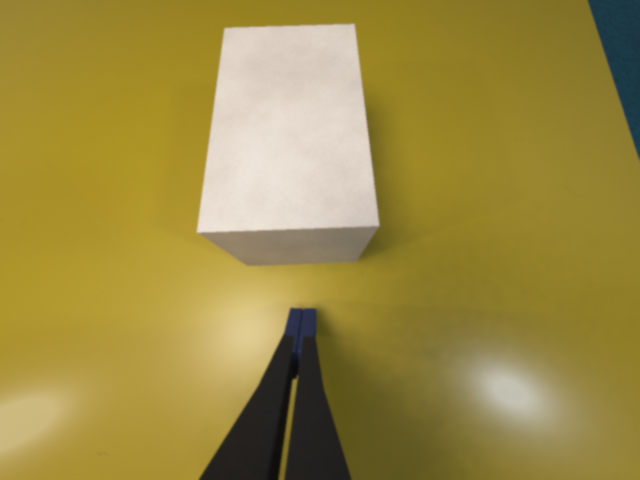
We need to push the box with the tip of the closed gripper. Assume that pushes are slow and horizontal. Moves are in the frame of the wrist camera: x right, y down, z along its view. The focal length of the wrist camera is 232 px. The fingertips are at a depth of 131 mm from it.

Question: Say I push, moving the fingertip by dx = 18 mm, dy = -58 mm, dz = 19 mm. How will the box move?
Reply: It slides, and turns counterclockwise by about 15° (seen from above).
